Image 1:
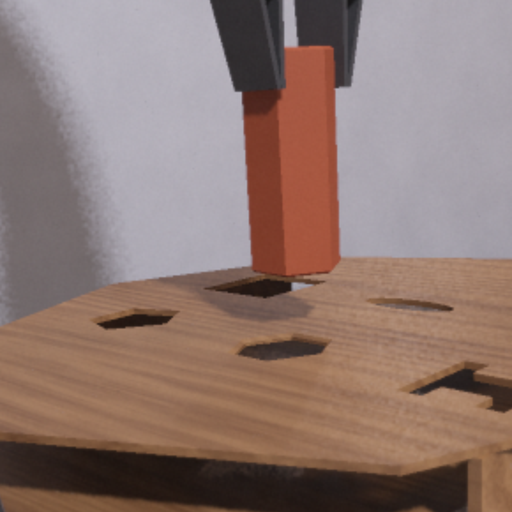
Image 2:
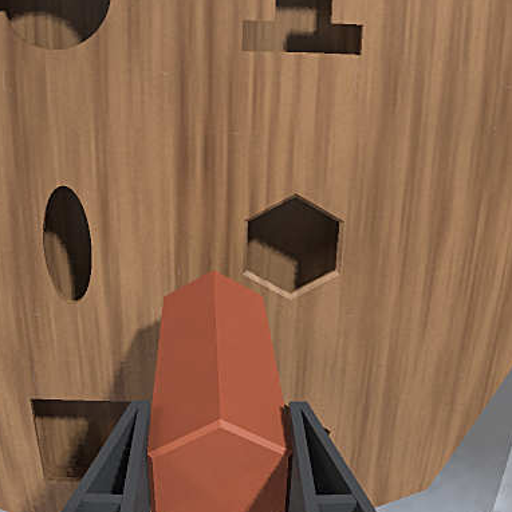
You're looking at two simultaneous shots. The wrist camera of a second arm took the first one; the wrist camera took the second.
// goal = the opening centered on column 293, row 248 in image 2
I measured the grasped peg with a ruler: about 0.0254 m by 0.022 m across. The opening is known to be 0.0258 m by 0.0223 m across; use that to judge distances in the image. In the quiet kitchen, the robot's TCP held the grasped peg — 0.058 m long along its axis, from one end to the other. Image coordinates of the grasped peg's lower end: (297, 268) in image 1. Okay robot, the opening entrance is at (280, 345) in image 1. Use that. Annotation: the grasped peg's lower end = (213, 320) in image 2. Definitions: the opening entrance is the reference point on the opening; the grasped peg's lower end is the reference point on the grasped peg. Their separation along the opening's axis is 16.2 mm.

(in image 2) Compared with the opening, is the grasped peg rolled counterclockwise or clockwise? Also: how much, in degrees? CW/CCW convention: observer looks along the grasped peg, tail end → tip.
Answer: 0°
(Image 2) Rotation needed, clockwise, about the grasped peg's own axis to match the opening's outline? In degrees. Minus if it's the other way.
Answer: 0
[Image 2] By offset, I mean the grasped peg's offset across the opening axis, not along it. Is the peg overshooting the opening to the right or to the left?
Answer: left
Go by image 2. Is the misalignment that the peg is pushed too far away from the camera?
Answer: Yes
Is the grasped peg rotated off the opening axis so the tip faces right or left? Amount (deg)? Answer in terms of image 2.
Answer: 1° left
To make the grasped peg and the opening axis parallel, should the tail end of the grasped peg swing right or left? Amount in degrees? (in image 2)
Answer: 1° left
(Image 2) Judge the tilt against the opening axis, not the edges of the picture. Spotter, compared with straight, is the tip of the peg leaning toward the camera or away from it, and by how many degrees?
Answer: Away from the camera, 2°
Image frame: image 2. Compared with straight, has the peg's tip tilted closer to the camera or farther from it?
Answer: Farther from the camera.
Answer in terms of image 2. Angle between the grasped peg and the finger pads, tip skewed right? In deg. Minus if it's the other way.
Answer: -2
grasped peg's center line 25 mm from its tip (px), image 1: (292, 176)
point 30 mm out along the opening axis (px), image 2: (308, 304)
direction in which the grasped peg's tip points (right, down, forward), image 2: [-0.06, -0.36, 0.93]
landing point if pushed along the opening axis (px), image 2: (213, 289)
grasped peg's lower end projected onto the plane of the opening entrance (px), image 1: (300, 325)
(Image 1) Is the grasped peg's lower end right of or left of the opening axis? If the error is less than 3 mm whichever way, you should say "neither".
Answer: right
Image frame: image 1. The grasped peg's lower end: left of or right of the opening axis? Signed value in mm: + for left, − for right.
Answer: -6
